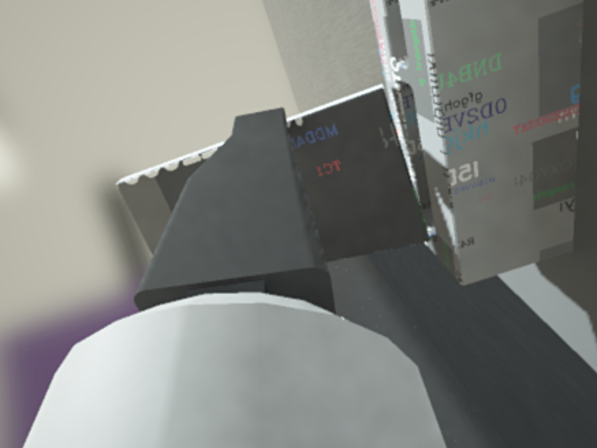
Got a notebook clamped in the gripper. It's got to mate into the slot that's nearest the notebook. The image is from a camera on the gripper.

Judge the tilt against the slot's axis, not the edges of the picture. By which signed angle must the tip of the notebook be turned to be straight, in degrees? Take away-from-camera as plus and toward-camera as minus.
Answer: +18°
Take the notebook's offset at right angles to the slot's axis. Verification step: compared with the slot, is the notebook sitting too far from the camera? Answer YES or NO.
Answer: YES
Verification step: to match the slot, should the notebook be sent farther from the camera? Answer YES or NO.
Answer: NO
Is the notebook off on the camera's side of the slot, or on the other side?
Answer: the other side
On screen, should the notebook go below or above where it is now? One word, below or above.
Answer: below
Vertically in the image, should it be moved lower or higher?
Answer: Lower
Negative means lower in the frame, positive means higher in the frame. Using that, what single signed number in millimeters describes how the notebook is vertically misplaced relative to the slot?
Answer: +2 mm
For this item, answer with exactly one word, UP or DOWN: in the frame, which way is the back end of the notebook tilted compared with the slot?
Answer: UP
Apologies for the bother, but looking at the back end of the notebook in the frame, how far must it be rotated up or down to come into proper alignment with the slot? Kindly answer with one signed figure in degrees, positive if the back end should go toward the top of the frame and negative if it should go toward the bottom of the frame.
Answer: -4°
